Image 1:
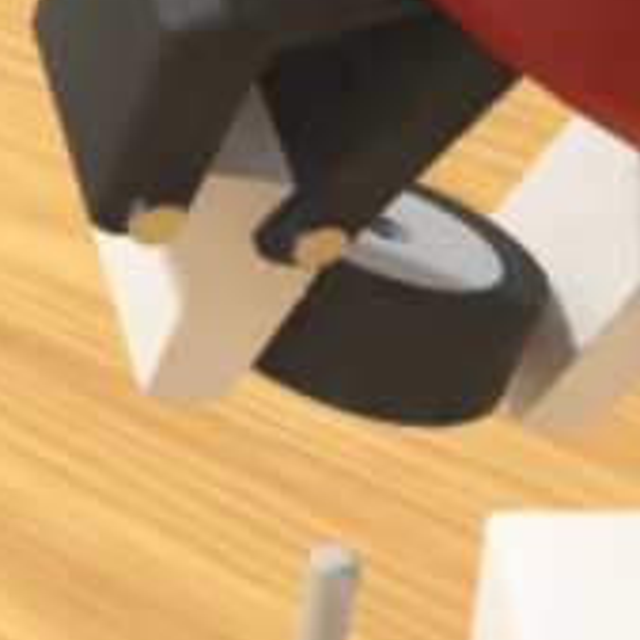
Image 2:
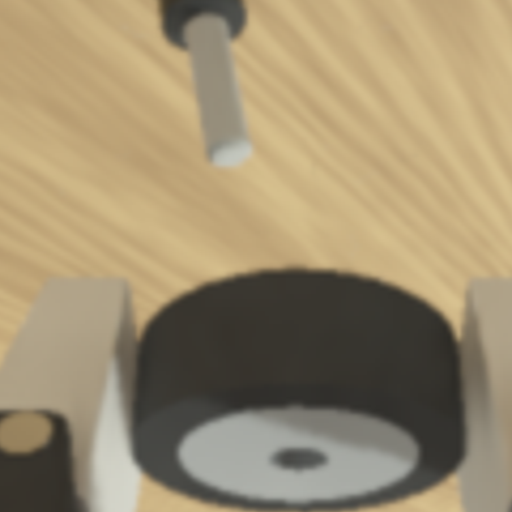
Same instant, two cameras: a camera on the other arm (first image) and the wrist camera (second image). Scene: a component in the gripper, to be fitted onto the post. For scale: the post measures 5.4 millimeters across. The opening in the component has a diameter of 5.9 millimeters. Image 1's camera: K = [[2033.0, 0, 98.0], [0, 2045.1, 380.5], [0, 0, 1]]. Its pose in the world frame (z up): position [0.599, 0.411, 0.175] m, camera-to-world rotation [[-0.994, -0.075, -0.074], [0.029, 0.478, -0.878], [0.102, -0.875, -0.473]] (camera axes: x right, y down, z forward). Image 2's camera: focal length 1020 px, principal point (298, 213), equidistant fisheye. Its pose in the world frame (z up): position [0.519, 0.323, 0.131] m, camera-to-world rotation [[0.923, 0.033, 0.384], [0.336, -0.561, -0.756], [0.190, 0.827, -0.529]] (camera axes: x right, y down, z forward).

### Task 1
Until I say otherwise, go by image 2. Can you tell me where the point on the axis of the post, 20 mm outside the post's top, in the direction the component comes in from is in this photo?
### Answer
(259, 309)
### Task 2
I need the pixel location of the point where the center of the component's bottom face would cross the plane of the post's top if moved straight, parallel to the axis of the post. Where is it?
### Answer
(258, 161)
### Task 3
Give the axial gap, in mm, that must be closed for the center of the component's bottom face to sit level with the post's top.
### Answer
24.8 mm
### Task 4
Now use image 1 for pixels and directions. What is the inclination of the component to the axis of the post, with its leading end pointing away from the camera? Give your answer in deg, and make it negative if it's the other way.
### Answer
-3
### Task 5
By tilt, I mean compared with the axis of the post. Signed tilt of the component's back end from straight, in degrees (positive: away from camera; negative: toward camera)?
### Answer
+3°
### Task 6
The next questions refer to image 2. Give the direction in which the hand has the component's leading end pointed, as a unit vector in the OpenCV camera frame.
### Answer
[0.00, -0.80, 0.59]
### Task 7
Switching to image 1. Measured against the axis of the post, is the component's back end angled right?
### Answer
yes
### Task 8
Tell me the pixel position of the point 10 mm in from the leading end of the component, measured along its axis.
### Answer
(376, 248)
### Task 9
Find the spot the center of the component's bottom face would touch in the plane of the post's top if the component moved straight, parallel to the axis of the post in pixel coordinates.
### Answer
(302, 550)
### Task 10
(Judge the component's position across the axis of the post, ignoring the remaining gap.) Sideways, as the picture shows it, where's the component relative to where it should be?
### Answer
Too far left
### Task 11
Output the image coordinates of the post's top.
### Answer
(337, 555)
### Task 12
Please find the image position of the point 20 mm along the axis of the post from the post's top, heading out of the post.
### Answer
(369, 386)
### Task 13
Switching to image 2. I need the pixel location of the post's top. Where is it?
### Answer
(229, 156)
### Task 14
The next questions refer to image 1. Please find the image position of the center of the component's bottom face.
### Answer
(339, 338)
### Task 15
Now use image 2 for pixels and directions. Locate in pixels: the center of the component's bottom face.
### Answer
(298, 350)
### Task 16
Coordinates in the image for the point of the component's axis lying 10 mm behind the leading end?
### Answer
(298, 438)
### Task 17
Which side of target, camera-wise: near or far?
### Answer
Far.
